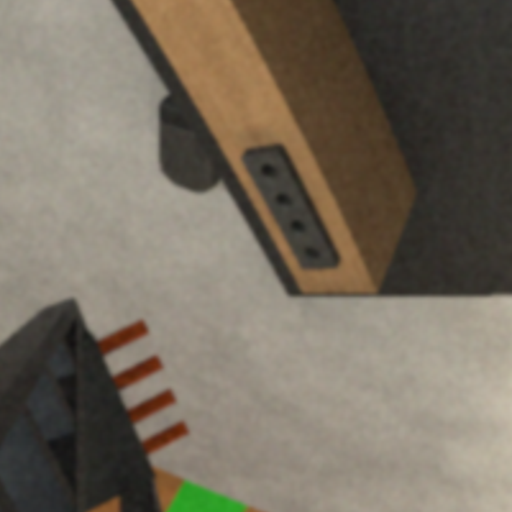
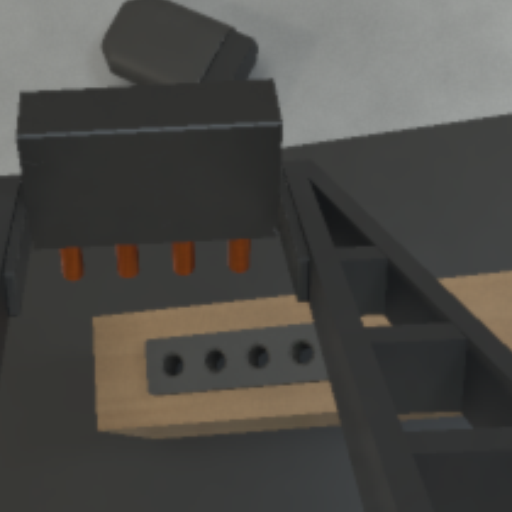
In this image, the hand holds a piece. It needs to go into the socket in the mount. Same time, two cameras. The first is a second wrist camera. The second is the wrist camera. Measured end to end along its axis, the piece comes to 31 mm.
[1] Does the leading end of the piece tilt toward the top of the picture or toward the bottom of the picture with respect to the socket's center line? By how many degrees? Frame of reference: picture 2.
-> down, 30 degrees

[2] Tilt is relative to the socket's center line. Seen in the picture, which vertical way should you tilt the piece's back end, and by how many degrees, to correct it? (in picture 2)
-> Down, 30°

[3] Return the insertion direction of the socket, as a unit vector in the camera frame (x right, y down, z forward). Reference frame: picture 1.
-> [0.50, -0.69, 0.52]

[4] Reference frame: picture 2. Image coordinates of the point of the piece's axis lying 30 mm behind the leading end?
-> [148, 111]

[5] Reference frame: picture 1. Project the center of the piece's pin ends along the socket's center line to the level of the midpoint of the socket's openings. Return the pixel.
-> [263, 219]

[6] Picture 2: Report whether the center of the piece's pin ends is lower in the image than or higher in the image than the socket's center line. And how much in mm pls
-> higher, 8 mm

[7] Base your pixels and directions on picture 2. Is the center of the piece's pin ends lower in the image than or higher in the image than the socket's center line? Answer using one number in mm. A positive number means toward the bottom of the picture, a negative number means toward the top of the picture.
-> -8

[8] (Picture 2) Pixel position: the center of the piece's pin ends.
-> [156, 268]

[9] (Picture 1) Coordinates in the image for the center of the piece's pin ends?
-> [166, 378]

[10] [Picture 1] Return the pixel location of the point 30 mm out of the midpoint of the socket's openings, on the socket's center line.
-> [234, 314]

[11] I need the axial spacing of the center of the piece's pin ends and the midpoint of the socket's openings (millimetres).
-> 47 mm

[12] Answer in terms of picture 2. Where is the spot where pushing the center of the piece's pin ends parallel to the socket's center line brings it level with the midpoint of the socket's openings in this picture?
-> [229, 315]

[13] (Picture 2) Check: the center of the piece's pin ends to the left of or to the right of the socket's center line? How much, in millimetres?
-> left, 1 mm

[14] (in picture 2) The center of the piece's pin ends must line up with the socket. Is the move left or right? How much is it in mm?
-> right, 1 mm

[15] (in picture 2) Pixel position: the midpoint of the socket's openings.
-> [235, 358]

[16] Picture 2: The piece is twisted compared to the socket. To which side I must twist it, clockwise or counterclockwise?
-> Clockwise

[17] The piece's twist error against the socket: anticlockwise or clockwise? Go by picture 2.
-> The twist error is anticlockwise.

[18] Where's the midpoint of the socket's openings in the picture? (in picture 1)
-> [291, 214]

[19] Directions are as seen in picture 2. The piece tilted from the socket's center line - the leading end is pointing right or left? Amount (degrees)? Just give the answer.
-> left, 13 degrees

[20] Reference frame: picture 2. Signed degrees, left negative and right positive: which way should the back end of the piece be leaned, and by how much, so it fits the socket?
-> -13°

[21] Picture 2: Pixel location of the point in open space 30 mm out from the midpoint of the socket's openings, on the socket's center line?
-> [193, 337]

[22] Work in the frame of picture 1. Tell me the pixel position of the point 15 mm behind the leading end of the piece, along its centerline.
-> [97, 413]
